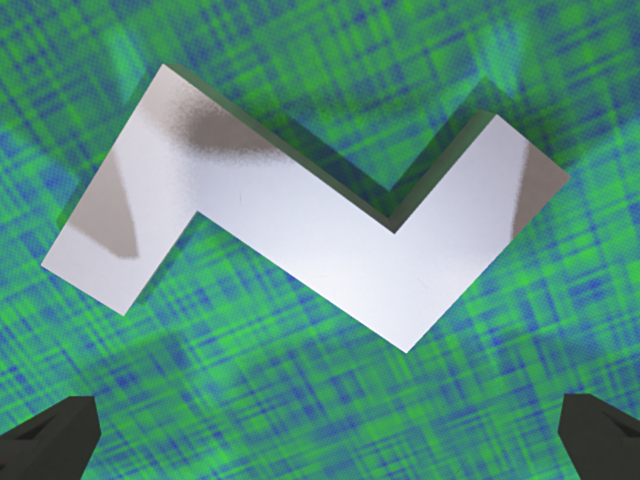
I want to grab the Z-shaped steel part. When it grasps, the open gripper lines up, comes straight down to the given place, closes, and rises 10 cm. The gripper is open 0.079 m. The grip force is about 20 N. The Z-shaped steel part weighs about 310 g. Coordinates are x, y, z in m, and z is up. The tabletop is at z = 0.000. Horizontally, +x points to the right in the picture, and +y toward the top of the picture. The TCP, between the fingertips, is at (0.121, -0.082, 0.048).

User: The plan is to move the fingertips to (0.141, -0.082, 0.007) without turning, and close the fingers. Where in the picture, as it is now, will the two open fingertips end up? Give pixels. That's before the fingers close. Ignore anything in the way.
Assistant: (246, 307) and (567, 305)

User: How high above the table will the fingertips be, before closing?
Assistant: 0.007 m

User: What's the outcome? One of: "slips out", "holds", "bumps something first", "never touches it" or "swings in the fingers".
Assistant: slips out

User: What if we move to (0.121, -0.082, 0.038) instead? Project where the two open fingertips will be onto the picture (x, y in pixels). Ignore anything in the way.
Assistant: (119, 382) and (538, 379)

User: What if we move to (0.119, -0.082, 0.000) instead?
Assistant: (166, 294) and (471, 292)

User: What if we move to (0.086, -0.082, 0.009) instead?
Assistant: (21, 308) and (343, 306)

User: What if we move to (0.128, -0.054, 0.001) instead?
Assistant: (193, 191) and (522, 188)

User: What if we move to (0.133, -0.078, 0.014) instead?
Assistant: (205, 304) and (547, 302)
